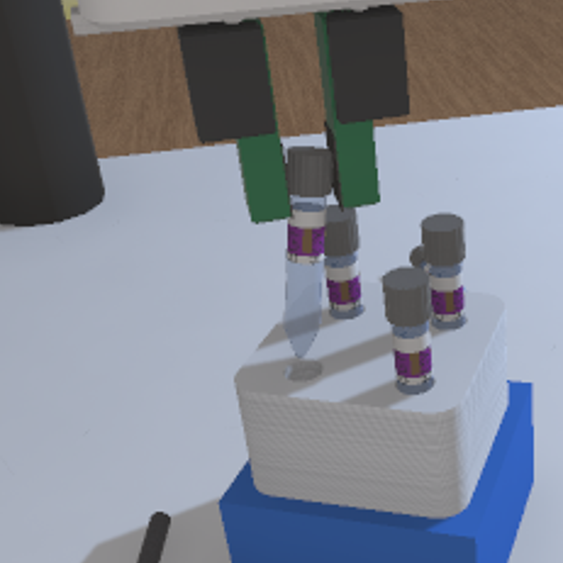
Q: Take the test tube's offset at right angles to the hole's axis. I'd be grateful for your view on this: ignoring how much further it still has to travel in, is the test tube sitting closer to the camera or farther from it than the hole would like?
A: farther
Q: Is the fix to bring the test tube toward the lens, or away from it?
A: Toward the lens, 8 mm.
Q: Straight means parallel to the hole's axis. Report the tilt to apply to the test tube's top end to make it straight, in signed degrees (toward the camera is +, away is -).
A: +9°
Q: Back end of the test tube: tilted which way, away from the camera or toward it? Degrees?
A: Away from the camera, 9°
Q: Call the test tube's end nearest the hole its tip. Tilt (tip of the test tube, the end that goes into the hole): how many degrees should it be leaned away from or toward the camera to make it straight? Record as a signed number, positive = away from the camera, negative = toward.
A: 9°
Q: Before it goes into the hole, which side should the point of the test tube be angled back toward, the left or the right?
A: It should be angled back toward the right.
